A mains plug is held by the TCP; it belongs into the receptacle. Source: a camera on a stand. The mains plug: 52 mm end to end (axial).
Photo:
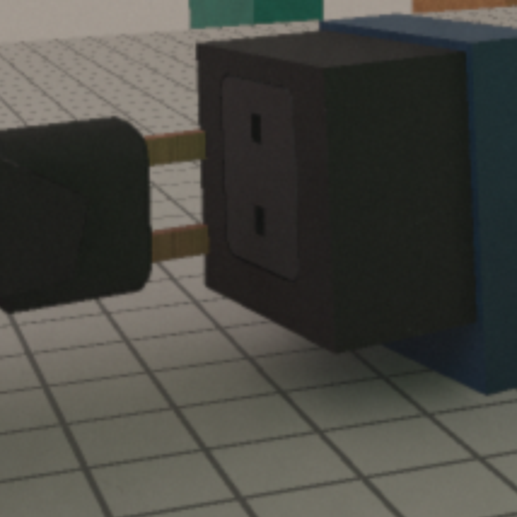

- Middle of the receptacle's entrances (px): (258, 174)
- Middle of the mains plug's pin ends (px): (205, 191)
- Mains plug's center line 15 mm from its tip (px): (145, 199)
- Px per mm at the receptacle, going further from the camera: 2.0
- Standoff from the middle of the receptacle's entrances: 15.4 mm
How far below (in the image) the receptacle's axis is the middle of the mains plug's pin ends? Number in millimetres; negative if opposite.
1.9
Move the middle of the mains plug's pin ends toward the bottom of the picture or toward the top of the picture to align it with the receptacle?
Up
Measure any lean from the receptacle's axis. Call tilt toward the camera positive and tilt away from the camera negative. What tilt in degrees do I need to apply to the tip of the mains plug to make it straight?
-3°
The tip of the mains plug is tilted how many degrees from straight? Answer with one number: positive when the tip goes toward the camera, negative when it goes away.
+3°
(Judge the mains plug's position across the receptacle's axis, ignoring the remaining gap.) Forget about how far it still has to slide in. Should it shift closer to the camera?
No
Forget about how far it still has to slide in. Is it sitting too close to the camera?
Yes
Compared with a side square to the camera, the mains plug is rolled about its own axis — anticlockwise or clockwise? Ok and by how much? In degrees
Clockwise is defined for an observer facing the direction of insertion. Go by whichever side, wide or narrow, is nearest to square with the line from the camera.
15 degrees clockwise
